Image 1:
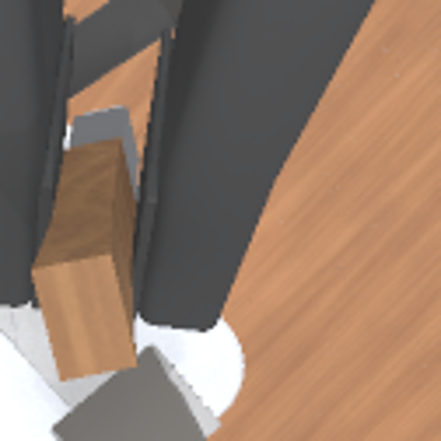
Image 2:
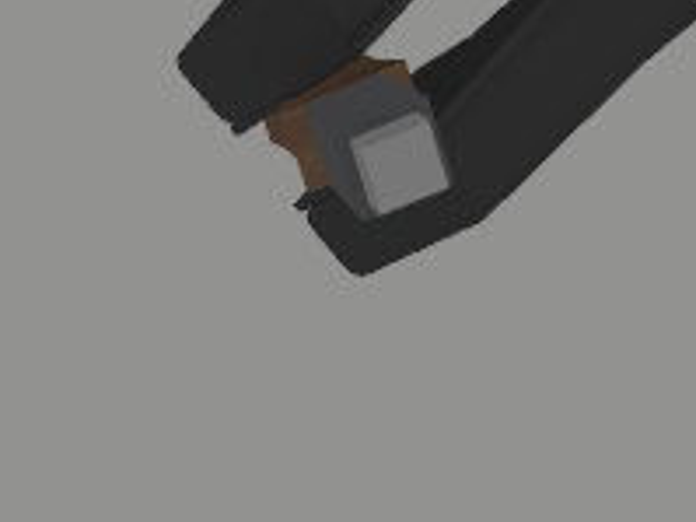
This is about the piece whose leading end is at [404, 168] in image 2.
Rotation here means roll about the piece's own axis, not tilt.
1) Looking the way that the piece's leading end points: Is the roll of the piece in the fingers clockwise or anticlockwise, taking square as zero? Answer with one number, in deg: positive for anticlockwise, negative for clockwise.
+20

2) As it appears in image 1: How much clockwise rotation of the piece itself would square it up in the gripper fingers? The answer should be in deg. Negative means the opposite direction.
+20

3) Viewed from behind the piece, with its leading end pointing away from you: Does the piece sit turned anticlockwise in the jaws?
Yes

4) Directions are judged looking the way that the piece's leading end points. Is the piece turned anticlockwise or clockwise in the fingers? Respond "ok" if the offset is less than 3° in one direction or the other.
Anticlockwise

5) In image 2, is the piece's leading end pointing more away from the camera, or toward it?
Toward
